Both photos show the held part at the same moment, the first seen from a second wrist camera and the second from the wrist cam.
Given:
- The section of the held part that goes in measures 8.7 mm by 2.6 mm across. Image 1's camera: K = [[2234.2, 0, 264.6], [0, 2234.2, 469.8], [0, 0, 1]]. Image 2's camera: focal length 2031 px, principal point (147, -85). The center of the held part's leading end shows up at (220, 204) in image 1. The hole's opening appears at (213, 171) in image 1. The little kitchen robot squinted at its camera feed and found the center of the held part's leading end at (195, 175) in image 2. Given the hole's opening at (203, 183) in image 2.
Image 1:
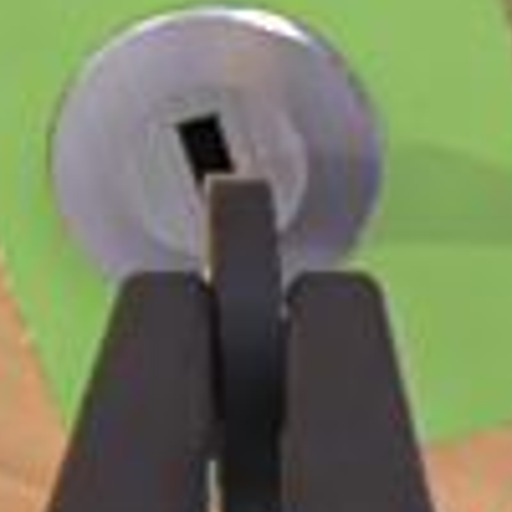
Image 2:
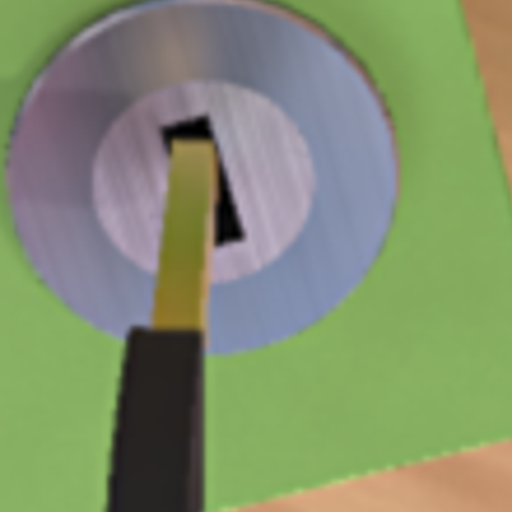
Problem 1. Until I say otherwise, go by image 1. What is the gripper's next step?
Swing the held part's rear end 4 degrees left and 8 degrees to the far side, pivoting on its tip. Twist it 16 degrees counterclockwise, as seen from its rear end. Move the held part 0.7 mm left and 1.7 mm to the near side. Then push it straight in.
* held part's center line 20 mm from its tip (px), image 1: (232, 281)
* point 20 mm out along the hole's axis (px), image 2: (212, 330)
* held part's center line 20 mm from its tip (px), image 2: (177, 365)
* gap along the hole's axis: 2.5 mm
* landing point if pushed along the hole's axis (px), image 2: (194, 159)
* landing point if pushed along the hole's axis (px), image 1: (221, 192)
